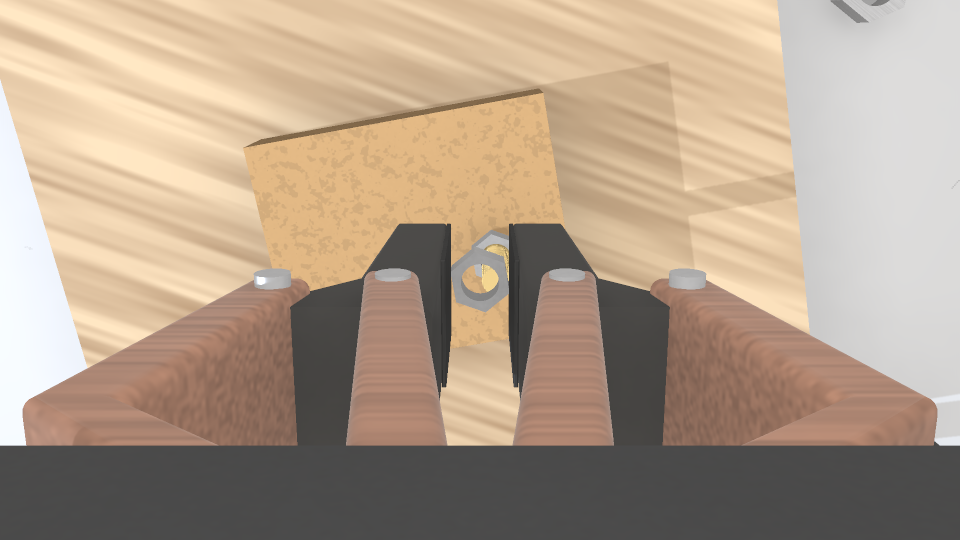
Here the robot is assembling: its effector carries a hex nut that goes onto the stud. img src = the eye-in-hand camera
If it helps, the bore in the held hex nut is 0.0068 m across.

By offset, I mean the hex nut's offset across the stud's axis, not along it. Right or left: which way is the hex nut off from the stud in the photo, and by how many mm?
Left, 3 mm

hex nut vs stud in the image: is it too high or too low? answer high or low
high

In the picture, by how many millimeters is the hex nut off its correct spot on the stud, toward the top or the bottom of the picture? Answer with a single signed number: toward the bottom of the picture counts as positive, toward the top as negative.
-4 mm

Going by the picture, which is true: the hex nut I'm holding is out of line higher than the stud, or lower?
higher
